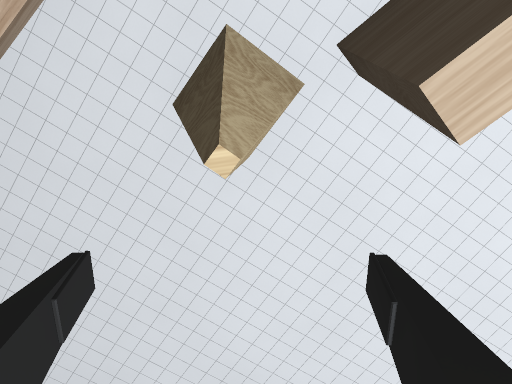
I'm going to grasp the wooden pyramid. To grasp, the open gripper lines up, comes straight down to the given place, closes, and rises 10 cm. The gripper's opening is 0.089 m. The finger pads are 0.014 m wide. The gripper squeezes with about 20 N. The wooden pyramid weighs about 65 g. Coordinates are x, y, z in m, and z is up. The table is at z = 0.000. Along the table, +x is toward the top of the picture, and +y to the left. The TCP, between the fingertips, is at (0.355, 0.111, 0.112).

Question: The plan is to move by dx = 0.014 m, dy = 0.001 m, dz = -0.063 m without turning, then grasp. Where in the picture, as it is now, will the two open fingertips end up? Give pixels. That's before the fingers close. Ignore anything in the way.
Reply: (133, 167) and (336, 168)

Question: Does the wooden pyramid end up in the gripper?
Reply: No.

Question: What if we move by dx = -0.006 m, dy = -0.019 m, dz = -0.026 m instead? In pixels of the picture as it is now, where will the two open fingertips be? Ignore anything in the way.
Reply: (166, 246) and (399, 247)

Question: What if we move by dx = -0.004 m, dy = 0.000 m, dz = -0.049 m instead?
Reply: (132, 216) and (341, 218)
